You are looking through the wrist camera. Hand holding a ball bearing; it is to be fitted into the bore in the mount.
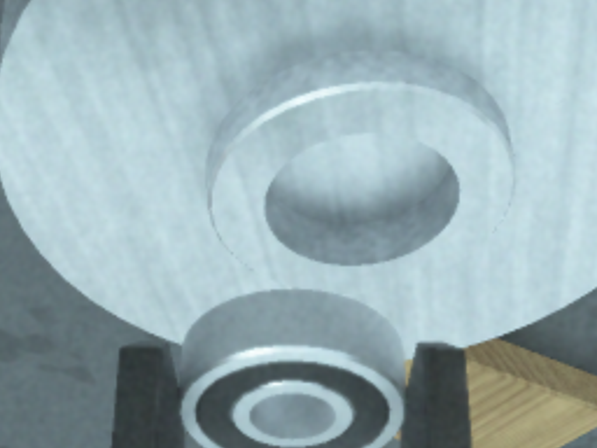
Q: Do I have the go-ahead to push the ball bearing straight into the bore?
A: No. Tilt the ball bearing's rear end 3° to the right and 3° away from the viewer, pivoting on its leading end. Move the ball bearing 7.4 mm to the right and 5.6 mm away from the viewer. Then push it straight in.
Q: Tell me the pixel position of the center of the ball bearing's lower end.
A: (292, 359)
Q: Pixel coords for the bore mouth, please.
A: (361, 205)
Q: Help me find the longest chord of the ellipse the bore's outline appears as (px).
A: 197 px
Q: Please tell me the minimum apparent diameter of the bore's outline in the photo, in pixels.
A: 130 px
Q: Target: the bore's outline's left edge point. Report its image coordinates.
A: (264, 214)
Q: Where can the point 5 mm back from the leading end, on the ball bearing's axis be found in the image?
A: (292, 410)
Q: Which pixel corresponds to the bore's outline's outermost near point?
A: (359, 133)
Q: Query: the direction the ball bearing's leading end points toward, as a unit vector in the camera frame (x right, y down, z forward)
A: [-0.01, -0.87, 0.50]
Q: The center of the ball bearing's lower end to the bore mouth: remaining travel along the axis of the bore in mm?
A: 20.4 mm
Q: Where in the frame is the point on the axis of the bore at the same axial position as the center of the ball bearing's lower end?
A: (381, 385)
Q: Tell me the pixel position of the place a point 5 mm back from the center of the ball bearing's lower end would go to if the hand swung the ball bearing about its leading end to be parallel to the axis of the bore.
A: (296, 411)
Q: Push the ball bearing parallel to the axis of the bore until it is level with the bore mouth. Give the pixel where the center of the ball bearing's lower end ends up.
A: (281, 172)
